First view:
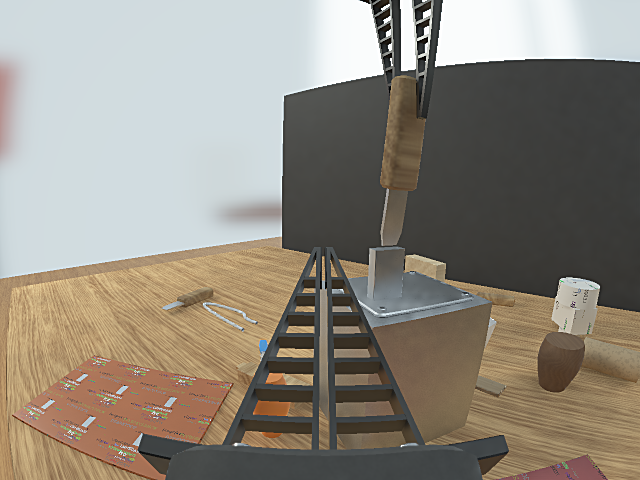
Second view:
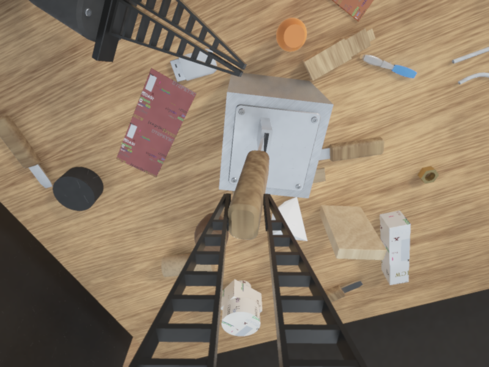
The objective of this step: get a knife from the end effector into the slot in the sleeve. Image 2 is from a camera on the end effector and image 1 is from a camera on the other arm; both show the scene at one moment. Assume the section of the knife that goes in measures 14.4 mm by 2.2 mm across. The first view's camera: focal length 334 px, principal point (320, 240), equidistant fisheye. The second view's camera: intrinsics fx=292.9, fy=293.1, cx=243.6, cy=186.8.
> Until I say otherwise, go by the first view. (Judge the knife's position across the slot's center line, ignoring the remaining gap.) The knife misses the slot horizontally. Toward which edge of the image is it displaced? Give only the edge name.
right
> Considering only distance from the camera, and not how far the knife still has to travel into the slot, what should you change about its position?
Move it farther from the camera
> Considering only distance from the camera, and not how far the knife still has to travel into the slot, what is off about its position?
It is too close to the camera
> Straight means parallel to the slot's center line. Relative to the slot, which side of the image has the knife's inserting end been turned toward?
Left
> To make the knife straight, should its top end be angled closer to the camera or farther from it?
It should be angled farther from the camera.
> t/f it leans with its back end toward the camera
true
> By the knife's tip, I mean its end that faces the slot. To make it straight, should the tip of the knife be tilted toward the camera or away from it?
The tip should be tilted 6° toward the camera.
